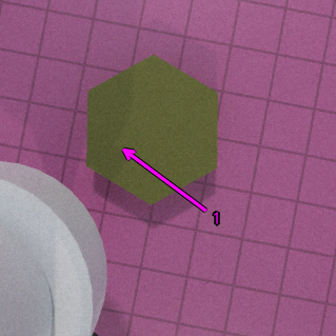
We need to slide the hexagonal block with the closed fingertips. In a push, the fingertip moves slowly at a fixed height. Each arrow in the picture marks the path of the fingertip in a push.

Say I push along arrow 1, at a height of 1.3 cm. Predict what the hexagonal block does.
It slides, and turns clockwise by about 35° (seen from above).

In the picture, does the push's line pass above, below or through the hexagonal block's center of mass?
Below it

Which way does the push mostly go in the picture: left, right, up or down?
left

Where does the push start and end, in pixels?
From [205, 210] to [124, 150]
